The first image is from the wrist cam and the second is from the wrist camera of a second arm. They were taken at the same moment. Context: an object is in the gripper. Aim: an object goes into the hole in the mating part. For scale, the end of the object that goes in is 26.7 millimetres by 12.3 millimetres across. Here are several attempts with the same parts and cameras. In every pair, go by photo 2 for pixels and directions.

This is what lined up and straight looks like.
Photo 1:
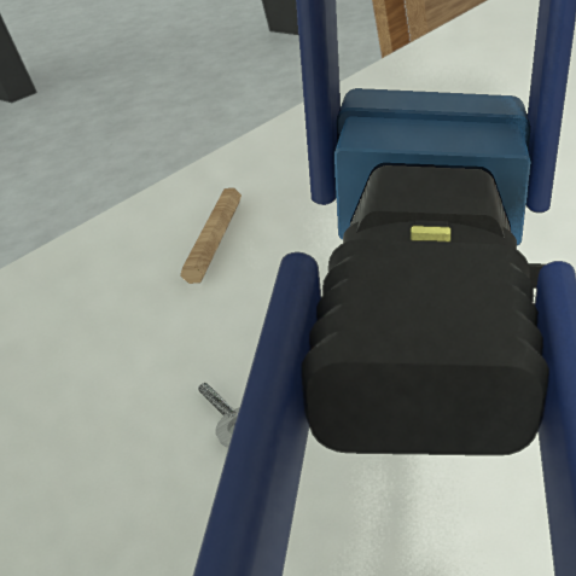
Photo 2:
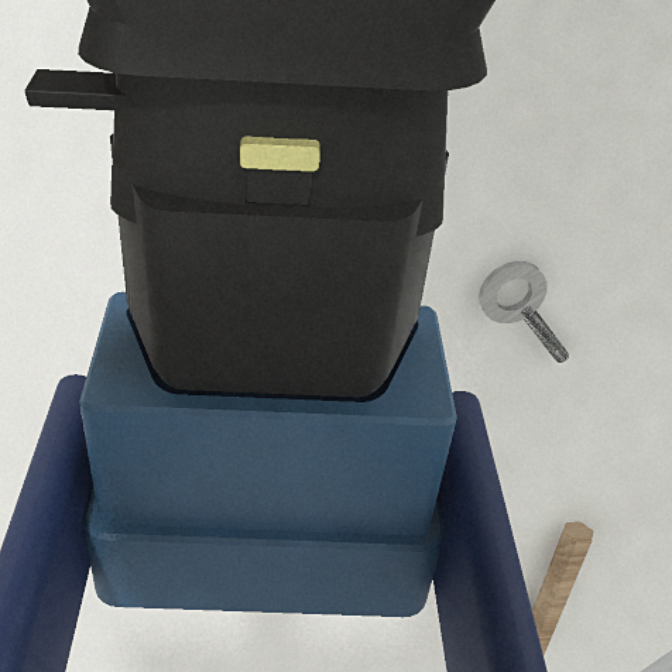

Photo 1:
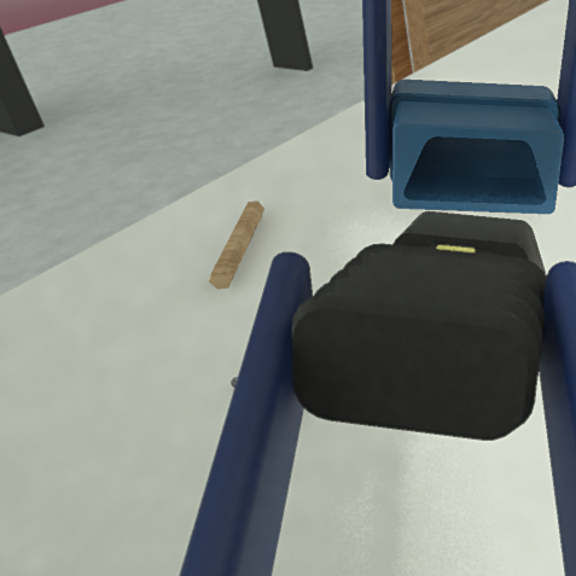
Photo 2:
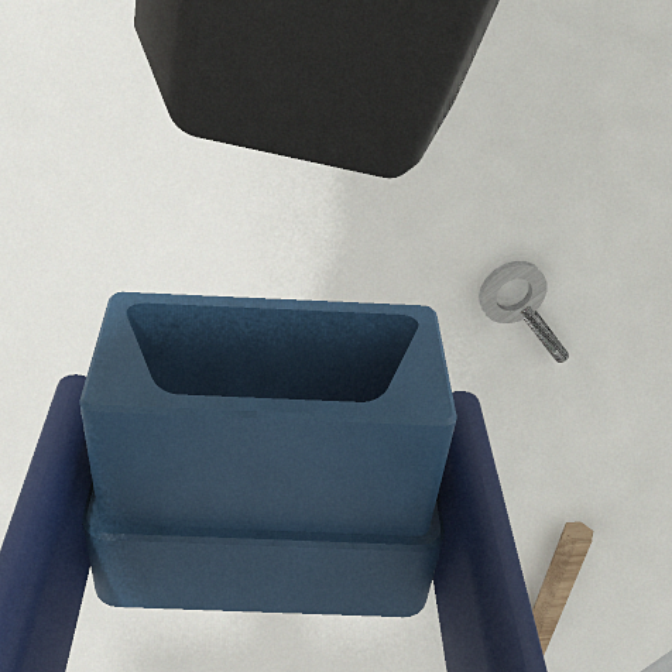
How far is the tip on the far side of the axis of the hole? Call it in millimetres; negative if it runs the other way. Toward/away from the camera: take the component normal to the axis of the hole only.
6.8
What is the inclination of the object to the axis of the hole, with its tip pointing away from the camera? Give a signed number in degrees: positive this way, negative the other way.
12
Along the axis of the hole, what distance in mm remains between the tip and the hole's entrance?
18.7 mm

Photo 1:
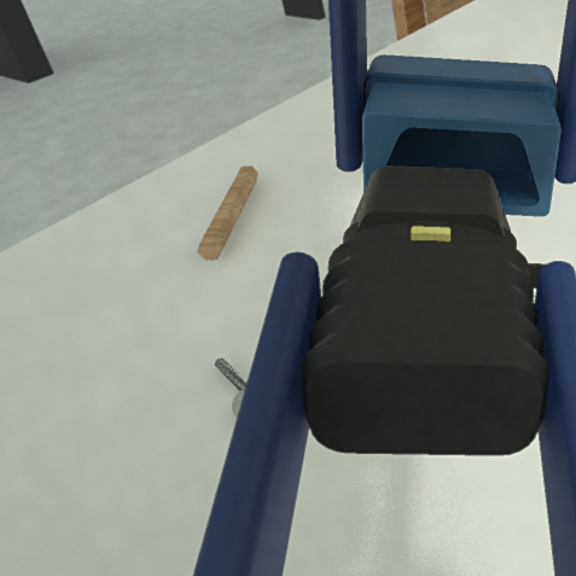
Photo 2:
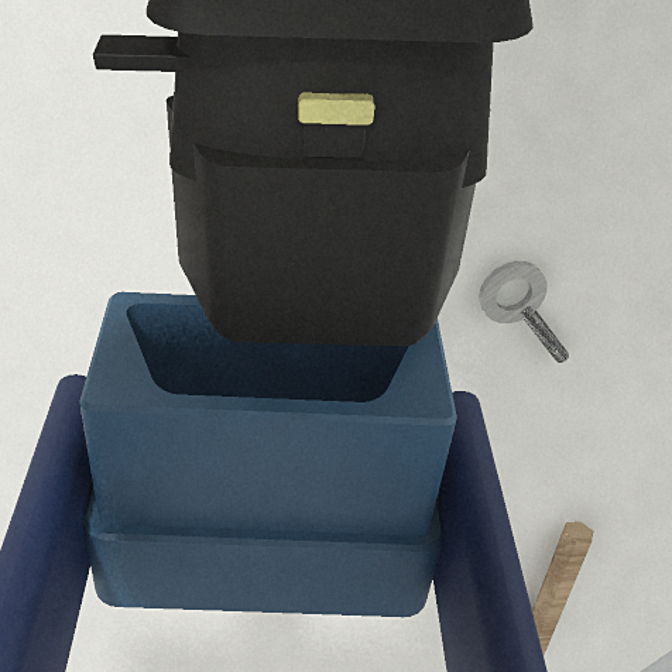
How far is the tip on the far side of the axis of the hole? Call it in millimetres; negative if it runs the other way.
5.7
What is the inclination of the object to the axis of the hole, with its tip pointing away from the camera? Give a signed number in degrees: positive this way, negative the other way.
1
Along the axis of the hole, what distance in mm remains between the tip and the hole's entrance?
1.3 mm

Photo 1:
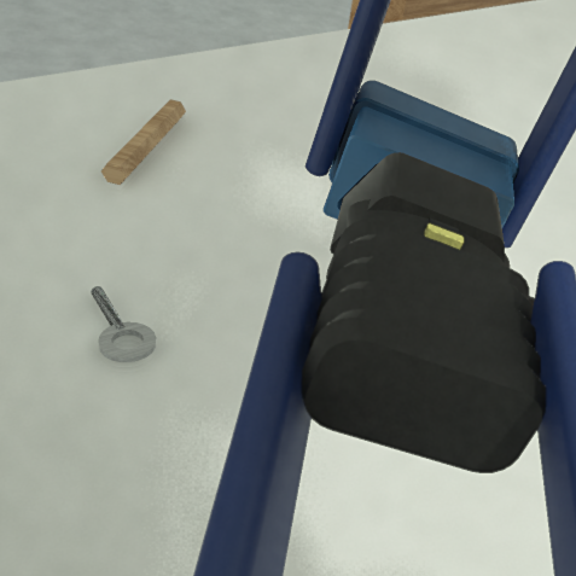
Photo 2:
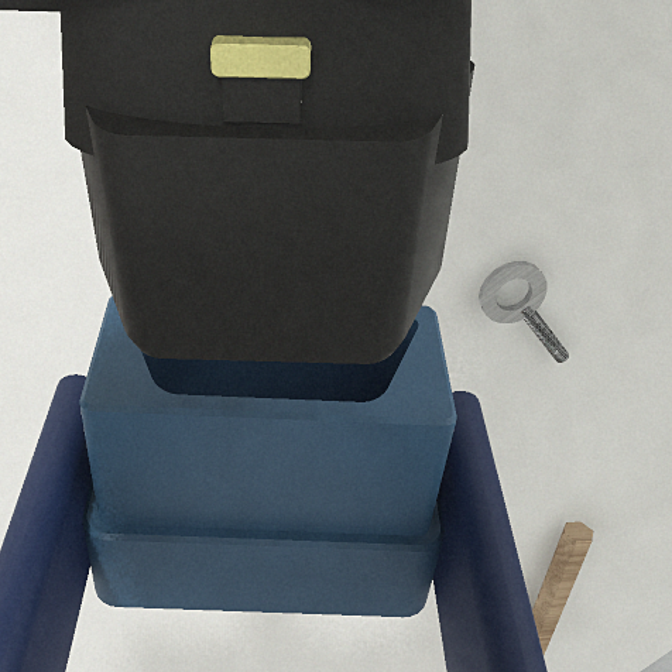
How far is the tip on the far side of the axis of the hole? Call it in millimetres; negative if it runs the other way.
-6.7
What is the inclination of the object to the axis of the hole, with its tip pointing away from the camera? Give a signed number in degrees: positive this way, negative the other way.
1
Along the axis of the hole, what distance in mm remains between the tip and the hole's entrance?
9.2 mm

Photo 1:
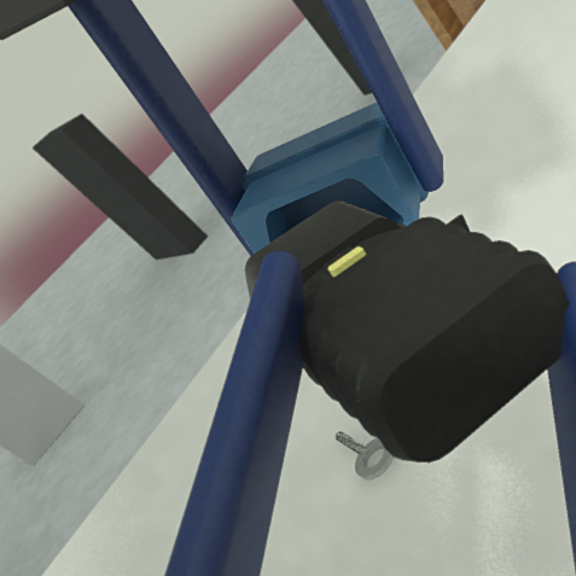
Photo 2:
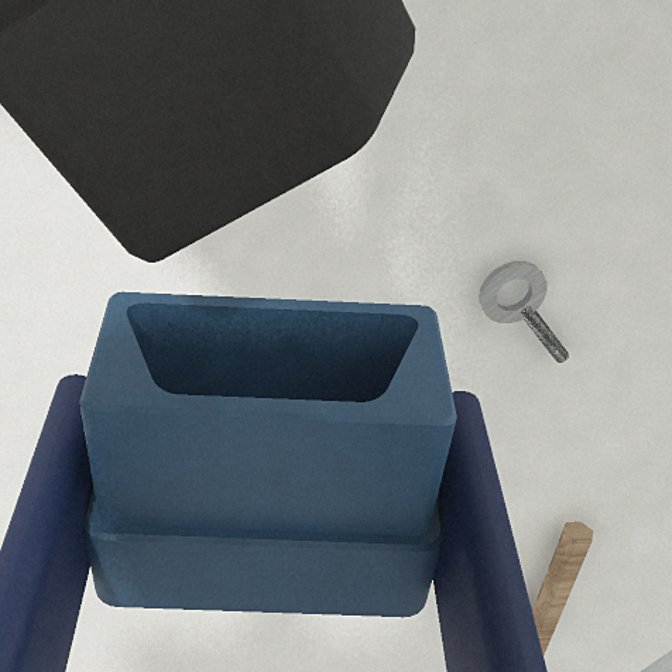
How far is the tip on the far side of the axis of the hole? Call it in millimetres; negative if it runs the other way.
-2.8
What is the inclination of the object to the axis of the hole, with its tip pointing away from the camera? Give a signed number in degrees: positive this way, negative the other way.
-1
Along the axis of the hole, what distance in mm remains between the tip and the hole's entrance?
18.5 mm

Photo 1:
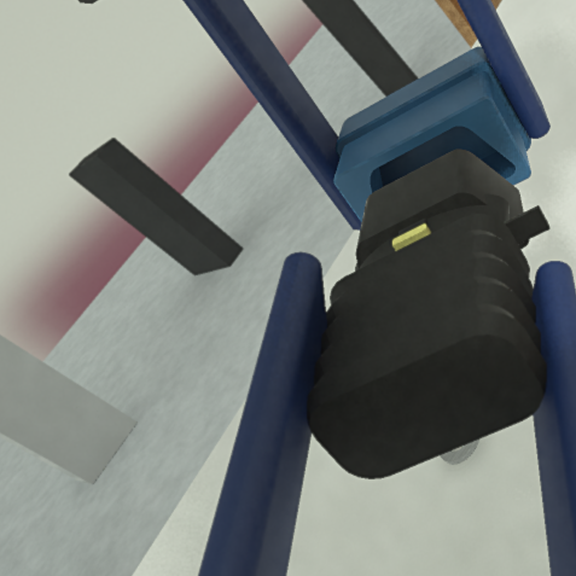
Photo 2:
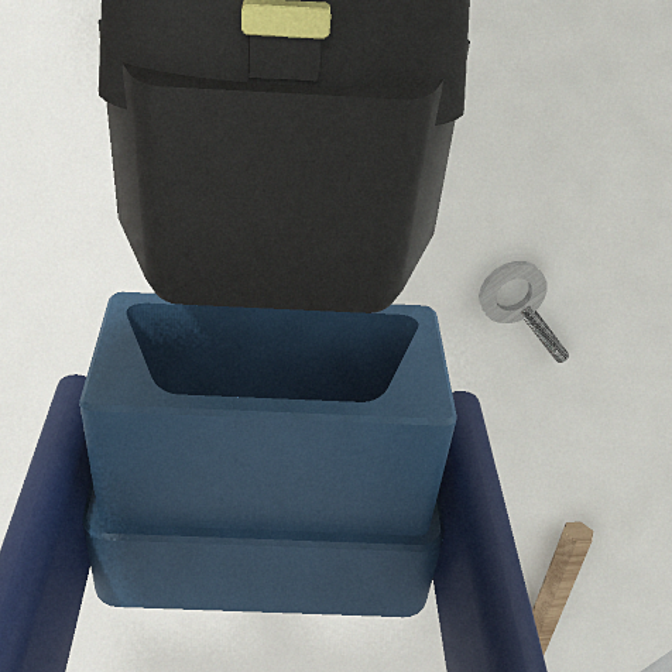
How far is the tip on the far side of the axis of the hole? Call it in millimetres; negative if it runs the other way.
0.0
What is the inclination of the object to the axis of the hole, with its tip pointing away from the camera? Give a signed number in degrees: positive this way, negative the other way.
0
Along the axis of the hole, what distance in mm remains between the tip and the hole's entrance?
8.7 mm
